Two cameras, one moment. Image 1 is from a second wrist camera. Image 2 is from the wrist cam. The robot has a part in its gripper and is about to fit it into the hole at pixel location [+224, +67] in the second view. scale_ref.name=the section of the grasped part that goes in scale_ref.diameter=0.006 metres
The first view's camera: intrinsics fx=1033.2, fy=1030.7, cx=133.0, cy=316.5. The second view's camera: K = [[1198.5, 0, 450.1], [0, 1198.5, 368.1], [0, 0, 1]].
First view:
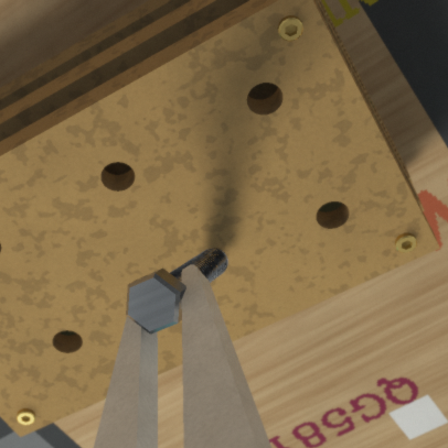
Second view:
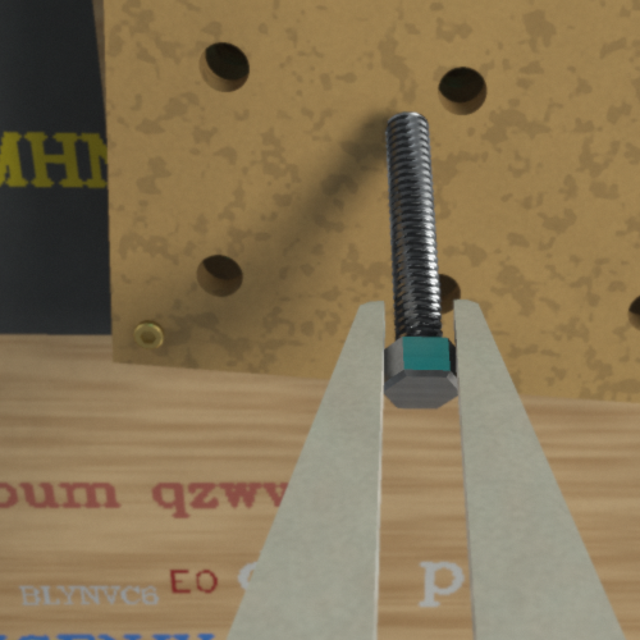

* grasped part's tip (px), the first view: (214, 261)
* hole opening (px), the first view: (332, 215)
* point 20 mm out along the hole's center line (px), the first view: (350, 275)
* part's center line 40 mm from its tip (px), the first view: (153, 303)
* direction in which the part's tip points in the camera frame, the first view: [0.33, -0.23, 0.91]
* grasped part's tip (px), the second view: (407, 124)
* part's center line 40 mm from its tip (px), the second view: (421, 386)
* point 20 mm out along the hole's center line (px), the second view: (203, 111)
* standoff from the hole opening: 2.9 mm
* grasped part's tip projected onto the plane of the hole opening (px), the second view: (406, 117)
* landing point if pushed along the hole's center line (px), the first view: (213, 252)

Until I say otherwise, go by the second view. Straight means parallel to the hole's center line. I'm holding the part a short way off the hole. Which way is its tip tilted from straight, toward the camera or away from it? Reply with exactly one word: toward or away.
toward

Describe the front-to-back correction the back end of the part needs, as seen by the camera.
Leaning toward the camera

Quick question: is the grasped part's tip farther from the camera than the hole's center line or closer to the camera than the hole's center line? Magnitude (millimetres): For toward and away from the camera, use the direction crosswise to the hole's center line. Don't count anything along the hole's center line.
farther, 1.0 mm

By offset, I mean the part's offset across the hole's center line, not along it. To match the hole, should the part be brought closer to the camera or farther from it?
Closer

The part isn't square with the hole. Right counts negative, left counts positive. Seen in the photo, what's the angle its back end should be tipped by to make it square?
9°

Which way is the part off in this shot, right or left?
It's off to the right.

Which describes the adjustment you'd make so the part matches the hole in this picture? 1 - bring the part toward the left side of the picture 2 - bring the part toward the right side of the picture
1

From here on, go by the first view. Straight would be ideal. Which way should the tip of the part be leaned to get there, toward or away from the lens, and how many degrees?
Toward the lens, 30°
